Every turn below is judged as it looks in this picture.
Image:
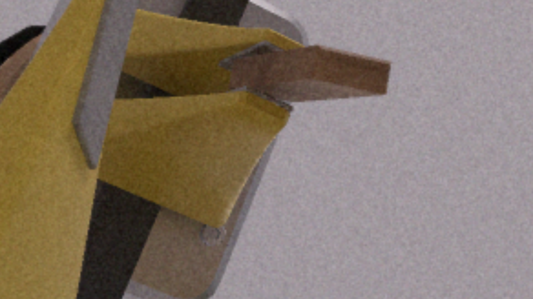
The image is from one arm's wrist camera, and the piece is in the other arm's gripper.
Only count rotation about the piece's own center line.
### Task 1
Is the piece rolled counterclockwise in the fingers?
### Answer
yes
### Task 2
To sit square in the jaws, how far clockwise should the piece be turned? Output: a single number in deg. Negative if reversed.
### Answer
+14.1
